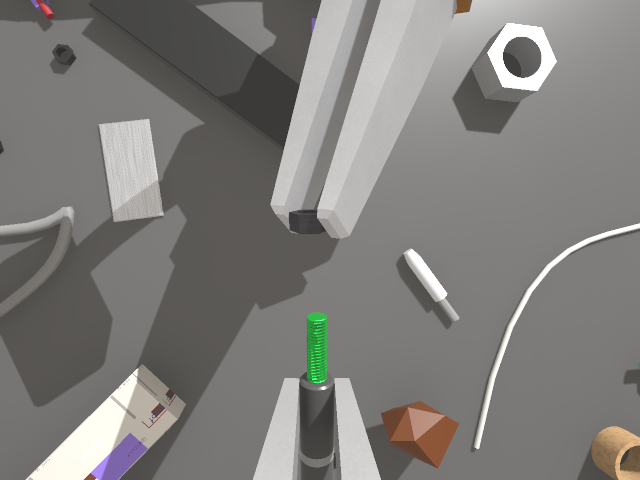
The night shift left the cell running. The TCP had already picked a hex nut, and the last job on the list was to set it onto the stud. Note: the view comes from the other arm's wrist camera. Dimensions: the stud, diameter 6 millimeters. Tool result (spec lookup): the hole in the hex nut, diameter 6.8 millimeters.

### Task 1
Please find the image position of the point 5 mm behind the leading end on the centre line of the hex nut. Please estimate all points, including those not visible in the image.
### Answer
(309, 212)
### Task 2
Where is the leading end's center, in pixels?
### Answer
(310, 230)
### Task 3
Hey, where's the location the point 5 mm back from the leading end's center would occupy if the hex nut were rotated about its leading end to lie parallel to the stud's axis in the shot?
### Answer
(310, 212)
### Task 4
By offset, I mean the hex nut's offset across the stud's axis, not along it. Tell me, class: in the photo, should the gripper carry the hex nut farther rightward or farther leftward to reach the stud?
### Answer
It should carry it farther rightward.
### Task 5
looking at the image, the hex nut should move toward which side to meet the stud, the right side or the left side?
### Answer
the right side
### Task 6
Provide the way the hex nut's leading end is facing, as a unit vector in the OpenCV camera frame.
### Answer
[0.01, 0.98, 0.21]
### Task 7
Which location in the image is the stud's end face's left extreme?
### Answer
(306, 316)
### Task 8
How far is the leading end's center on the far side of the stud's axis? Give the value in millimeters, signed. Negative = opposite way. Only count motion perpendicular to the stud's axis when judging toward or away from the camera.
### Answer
-0.3
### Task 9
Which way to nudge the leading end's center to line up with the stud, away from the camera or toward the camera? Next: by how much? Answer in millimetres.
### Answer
away, 0.3 mm
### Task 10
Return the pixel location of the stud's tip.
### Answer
(316, 316)
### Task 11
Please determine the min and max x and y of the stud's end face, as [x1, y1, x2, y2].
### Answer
[306, 312, 327, 320]
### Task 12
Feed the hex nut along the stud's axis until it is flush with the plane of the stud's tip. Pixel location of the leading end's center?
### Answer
(310, 316)
